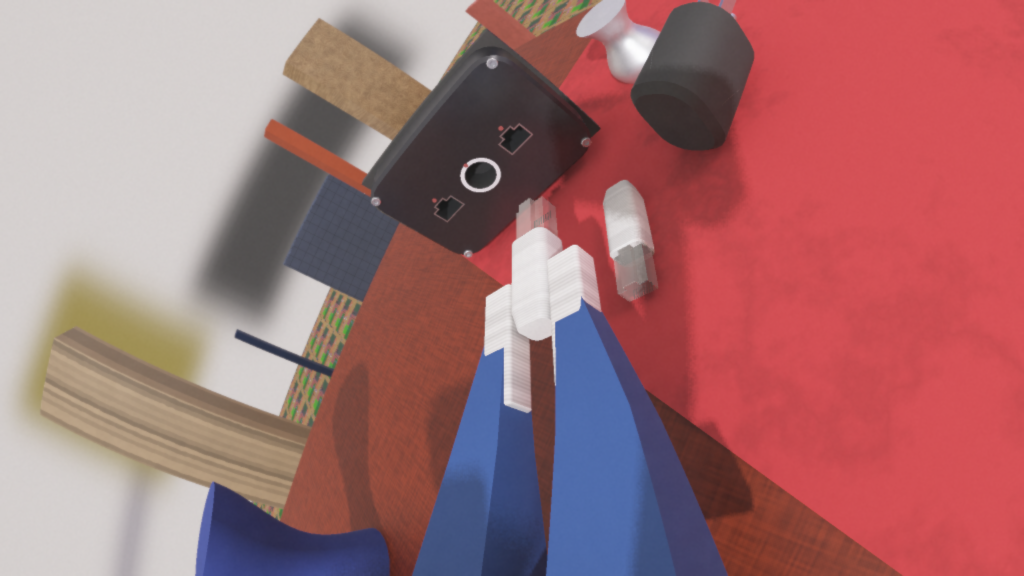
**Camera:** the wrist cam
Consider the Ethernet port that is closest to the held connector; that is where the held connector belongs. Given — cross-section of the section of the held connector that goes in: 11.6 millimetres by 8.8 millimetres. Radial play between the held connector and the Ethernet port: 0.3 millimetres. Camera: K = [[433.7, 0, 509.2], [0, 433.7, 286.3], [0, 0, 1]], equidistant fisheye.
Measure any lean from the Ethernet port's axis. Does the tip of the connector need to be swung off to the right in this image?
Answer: No.

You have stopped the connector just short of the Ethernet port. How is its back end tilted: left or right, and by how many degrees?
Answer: Left, 9.0°

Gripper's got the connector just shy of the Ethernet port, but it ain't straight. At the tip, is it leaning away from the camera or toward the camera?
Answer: Toward

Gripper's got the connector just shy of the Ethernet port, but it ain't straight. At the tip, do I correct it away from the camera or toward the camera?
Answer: Away
